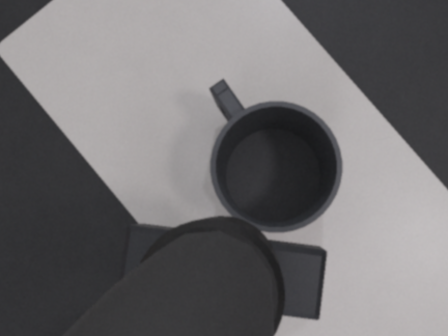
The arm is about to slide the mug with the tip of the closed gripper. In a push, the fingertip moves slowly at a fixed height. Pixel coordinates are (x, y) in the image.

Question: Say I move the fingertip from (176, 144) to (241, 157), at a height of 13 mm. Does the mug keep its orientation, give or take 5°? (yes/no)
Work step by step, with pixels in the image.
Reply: In the image, it goes mostly right.
The center of mass is at (269, 165).
The push's line passes through the center of mass.
Pushing right, through the center of mass, slides it with almost no turn.
Answer: yes
